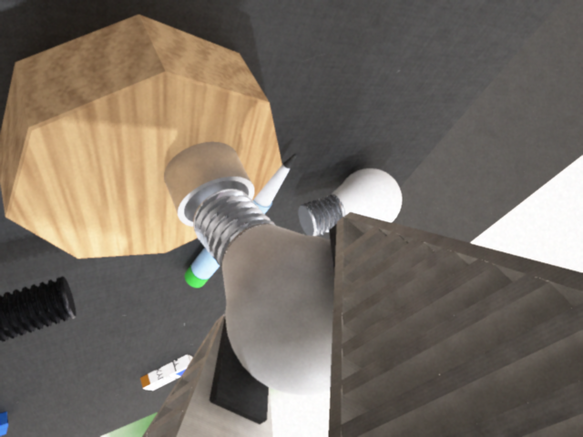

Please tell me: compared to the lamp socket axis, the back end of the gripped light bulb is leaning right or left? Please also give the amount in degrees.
Right, 11°
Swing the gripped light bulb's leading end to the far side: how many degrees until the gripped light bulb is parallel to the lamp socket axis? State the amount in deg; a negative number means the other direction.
-16
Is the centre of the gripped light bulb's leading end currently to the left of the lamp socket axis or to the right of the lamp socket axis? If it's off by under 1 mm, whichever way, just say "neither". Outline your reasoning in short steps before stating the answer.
Leading end at (221, 214), lamp socket at (217, 203)
Gap along the axis ≈ 3.9 mm
Pushed straight in, it lands at (216, 203)
Its miss has a component of 0.9 px left
Scale that way ≈ 3.79 px/mm
Offset = 0.9 / 3.79 = 0.2 mm
=> neither
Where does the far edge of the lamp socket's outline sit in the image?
(224, 218)
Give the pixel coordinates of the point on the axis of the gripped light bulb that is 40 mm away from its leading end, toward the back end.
(313, 324)
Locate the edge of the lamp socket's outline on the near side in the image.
(209, 185)
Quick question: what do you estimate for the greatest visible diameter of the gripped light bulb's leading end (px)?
59 px
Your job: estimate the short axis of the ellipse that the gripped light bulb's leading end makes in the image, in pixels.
41 px
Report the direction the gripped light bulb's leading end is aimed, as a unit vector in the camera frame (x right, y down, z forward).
[-0.57, -0.55, 0.61]
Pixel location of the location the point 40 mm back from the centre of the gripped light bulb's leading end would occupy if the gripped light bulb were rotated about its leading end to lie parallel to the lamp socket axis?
(286, 359)
